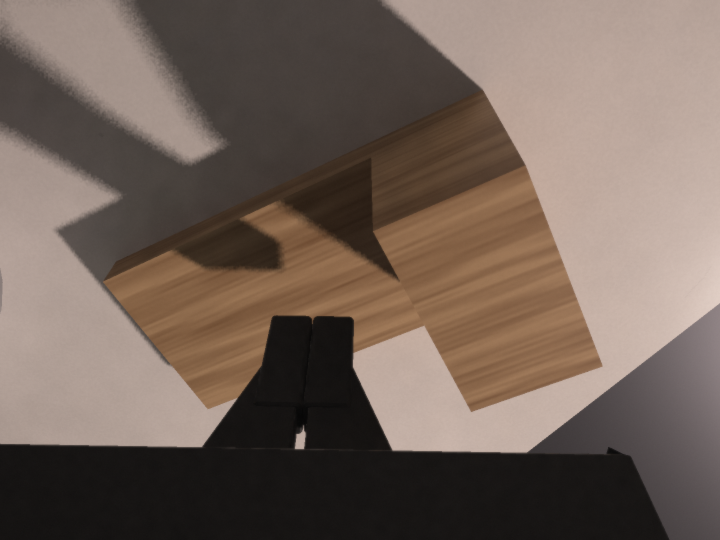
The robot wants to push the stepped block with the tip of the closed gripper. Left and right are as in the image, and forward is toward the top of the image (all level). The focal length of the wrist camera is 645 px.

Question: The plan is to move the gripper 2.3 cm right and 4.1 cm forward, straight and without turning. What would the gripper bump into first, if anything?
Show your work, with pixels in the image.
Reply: Path of the gripper's tip: [313, 329] to [419, 163]
Height above the table: 2.3 cm to 2.3 cm
After 1.9 cm, a finger hits the stepped block at [417, 311].
Answer: The stepped block
